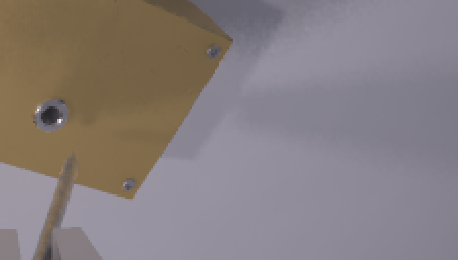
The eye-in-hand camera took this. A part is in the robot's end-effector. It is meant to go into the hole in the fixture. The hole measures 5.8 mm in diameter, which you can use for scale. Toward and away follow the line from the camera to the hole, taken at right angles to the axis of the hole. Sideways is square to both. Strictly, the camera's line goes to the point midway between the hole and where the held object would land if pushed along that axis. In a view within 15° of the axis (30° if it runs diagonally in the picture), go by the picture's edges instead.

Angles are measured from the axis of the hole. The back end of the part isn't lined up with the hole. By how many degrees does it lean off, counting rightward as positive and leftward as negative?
-21.8°
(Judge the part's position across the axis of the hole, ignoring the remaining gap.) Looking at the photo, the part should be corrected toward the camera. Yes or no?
Yes
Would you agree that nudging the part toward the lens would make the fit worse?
No
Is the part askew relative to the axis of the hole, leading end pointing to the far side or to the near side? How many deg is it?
14.8 degrees to the far side
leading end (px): (75, 152)
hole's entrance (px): (51, 116)
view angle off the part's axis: 32.2 degrees
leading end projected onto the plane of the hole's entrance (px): (65, 133)
